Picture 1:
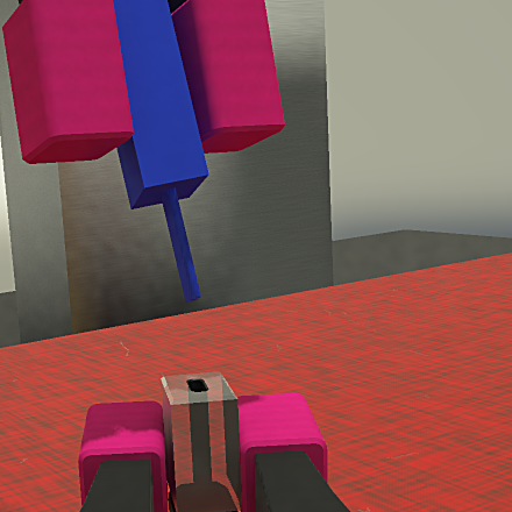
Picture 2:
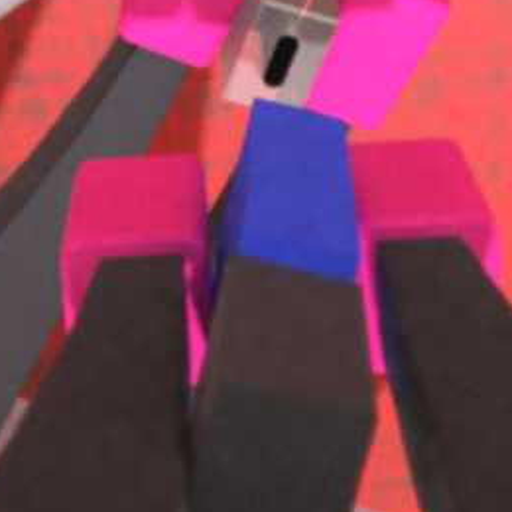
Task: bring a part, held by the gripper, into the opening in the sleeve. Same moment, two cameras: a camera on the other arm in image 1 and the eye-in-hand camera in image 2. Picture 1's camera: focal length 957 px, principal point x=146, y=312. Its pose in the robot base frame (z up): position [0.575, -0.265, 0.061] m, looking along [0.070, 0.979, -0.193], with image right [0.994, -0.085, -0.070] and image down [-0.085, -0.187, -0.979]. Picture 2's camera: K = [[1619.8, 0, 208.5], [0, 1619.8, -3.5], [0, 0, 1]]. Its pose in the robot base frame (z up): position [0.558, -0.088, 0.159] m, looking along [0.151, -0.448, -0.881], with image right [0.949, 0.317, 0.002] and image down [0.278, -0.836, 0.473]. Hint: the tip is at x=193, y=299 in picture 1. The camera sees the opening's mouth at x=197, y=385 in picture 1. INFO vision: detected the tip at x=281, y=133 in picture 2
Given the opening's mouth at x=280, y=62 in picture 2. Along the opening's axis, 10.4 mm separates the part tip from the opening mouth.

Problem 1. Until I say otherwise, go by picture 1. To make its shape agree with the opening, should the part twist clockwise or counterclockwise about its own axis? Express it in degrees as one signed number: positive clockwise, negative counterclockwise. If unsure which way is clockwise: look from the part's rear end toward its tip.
5

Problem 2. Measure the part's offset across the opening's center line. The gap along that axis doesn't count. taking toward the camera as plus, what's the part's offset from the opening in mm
+1.2 mm

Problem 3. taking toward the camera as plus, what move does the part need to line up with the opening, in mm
-1.2 mm

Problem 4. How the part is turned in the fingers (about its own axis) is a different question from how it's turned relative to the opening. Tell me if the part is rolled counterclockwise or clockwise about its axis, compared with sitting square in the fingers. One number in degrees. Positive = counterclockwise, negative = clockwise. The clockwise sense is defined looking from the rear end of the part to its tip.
-17

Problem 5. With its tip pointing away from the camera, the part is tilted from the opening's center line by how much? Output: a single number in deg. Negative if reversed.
-14

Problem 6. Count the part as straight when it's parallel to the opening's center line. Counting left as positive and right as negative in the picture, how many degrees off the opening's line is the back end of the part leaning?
10°
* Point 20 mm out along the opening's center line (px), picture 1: x=187, y=214
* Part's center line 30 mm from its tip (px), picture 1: x=133, y=47
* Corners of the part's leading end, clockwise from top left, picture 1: x=185, y=303, x=192, y=298, x=202, y=296, x=194, y=300
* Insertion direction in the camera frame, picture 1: [0.06, 0.98, 0.19]
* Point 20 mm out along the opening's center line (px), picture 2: x=292, y=188
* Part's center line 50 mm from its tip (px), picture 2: x=278, y=382
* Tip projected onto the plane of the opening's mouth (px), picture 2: x=276, y=72
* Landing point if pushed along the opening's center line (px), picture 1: x=198, y=387

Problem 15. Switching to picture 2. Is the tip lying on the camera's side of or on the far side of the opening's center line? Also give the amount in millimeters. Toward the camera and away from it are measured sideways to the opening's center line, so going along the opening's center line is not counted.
Far side, 1.0 mm

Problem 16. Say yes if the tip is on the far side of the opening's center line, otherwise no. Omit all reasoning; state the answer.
Yes
